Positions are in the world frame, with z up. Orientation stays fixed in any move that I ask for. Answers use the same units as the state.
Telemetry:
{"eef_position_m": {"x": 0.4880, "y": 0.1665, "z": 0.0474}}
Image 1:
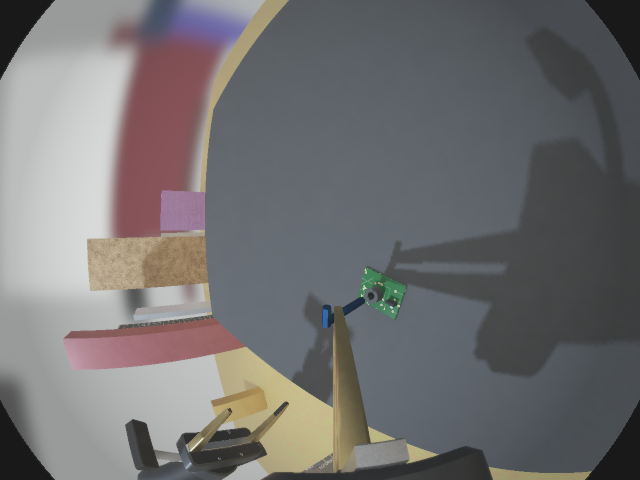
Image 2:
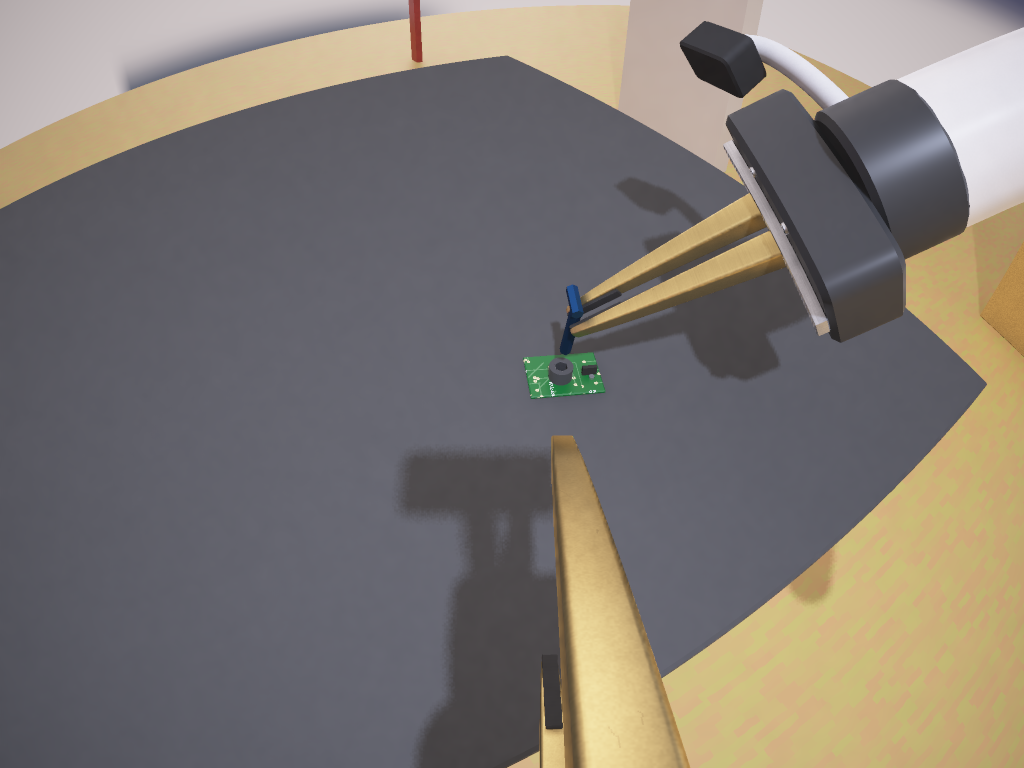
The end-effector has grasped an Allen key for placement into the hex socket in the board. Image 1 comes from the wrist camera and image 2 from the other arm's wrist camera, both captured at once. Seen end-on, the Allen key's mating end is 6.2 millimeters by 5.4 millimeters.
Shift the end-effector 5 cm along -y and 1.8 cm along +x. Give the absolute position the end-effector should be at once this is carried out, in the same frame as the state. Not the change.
{"x": 0.5060, "y": 0.1165, "z": 0.0474}

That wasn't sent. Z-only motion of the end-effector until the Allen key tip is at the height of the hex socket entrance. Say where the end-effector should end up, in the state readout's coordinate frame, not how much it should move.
{"x": 0.4880, "y": 0.1665, "z": 0.0359}
